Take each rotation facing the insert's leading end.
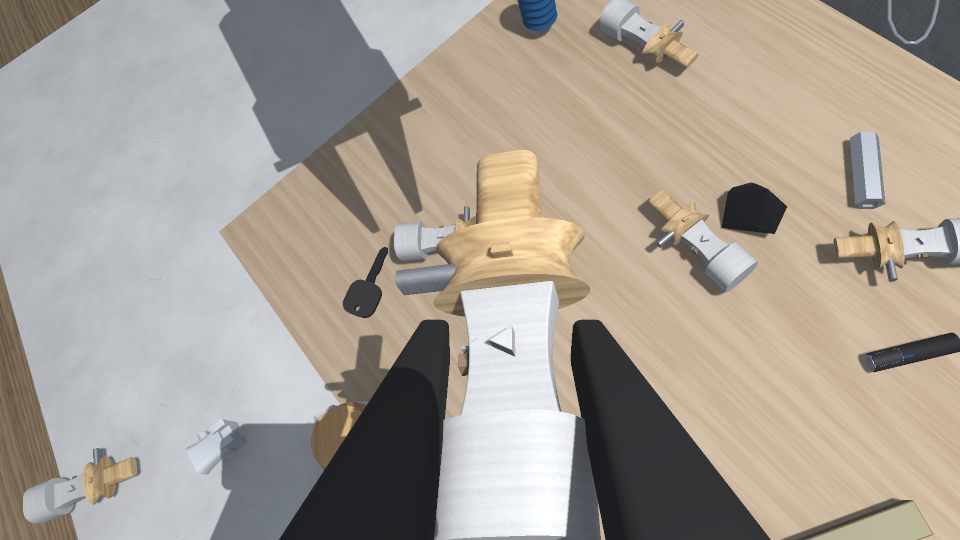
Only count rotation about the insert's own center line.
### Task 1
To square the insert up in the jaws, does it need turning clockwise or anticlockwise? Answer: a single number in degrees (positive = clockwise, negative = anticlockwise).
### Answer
-13.1
